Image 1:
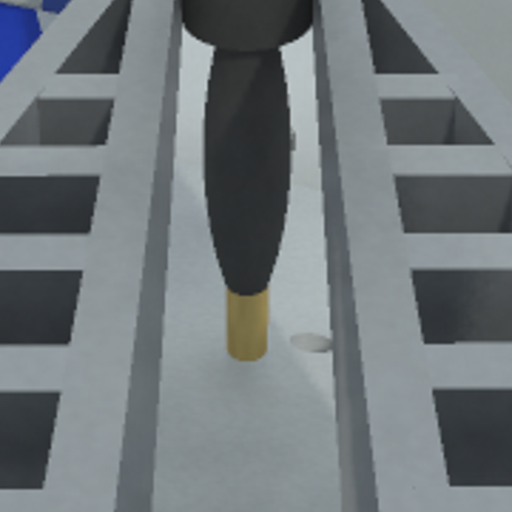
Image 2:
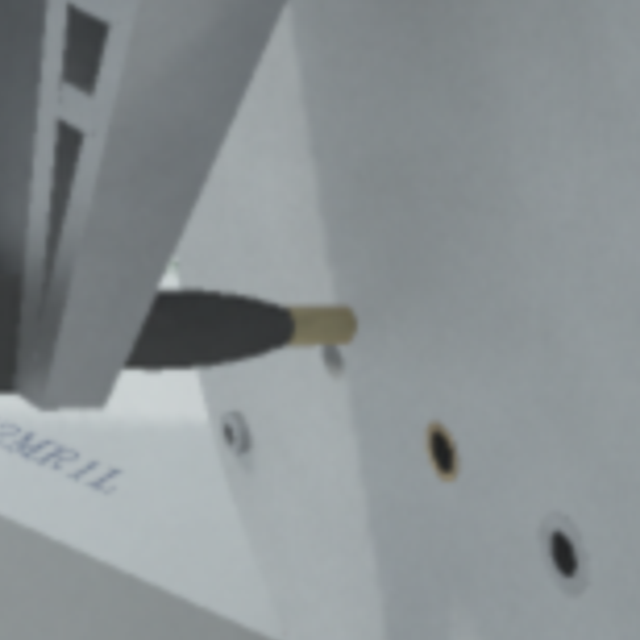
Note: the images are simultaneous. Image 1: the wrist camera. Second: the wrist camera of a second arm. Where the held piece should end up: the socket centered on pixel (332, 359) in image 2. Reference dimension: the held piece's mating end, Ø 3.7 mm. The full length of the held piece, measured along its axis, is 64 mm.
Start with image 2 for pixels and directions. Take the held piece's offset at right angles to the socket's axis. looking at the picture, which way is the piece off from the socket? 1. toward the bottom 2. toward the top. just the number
2
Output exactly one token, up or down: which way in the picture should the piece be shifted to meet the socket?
down
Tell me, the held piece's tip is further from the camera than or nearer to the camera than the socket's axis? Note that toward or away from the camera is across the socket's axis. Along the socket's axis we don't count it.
Nearer
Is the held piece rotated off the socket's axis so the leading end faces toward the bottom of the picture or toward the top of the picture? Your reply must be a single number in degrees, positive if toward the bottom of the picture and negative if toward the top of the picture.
11
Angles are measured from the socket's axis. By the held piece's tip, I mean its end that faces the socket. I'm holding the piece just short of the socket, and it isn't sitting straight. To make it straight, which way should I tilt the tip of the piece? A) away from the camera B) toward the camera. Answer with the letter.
B
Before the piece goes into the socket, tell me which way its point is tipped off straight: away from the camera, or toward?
Away
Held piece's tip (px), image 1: (247, 348)
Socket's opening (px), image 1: (312, 342)
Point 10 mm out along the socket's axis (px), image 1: (324, 243)
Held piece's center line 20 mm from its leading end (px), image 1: (247, 164)
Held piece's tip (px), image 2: (345, 325)
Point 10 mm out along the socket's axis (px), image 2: (242, 386)
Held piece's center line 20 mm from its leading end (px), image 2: (173, 329)
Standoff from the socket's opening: 2 mm
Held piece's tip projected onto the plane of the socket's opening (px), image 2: (364, 319)
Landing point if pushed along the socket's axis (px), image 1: (244, 370)
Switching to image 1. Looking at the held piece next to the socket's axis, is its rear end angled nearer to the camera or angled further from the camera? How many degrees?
17° nearer
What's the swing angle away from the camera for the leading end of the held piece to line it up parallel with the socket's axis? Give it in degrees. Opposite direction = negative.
-17
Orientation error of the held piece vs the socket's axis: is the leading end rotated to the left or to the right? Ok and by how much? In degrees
5° right
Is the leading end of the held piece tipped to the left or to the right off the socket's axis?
Right
